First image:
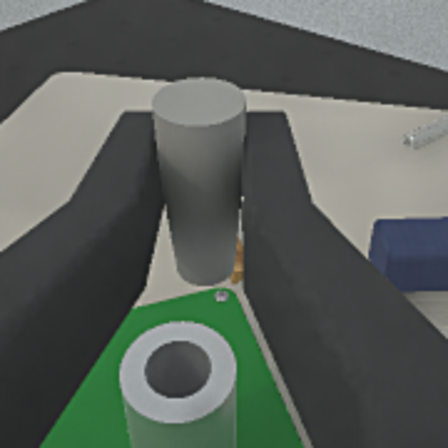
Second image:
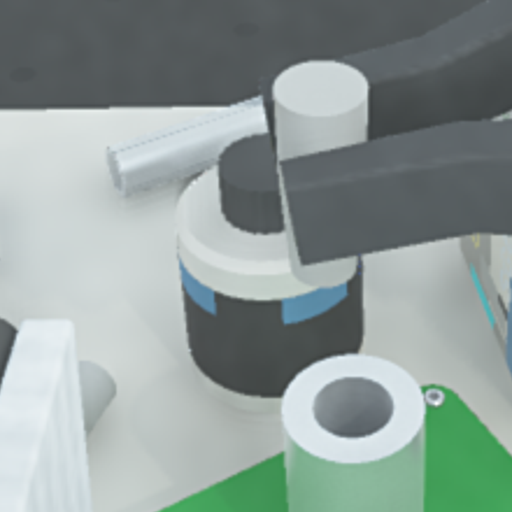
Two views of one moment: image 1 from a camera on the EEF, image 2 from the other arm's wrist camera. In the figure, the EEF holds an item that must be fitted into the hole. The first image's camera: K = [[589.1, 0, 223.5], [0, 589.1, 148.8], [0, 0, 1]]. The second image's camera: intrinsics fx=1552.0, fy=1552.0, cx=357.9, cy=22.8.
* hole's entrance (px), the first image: (178, 368)
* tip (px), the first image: (205, 264)
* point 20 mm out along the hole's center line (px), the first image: (173, 306)
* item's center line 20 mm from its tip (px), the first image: (202, 184)
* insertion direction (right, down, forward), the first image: [0.01, 0.83, 0.56]
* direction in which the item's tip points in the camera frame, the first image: [0.01, 0.82, 0.58]
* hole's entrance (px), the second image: (353, 406)
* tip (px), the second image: (323, 264)
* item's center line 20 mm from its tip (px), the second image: (322, 173)
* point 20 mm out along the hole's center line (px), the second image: (350, 325)
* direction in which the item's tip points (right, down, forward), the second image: [0.00, 0.84, 0.55]
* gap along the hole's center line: 28.7 mm
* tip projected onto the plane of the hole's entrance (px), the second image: (328, 383)
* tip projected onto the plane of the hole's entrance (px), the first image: (209, 356)
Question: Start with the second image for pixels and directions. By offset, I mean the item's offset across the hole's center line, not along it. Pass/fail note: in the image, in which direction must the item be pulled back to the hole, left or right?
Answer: Right
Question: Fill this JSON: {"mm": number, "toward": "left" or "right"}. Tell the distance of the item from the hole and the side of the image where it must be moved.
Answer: {"mm": 4.3, "toward": "right"}
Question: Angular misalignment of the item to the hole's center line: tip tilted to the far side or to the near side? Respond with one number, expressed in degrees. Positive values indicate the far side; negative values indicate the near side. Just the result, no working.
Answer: 0
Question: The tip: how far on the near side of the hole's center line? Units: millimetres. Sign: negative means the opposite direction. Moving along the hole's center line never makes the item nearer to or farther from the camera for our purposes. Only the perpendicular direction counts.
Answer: -6.0
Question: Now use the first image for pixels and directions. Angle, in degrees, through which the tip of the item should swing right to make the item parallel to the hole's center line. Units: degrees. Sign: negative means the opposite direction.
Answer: 0
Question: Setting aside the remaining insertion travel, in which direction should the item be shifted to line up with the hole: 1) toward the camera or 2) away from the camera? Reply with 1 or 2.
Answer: 1
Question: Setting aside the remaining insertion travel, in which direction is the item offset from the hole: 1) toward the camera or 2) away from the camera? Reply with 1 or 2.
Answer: 2
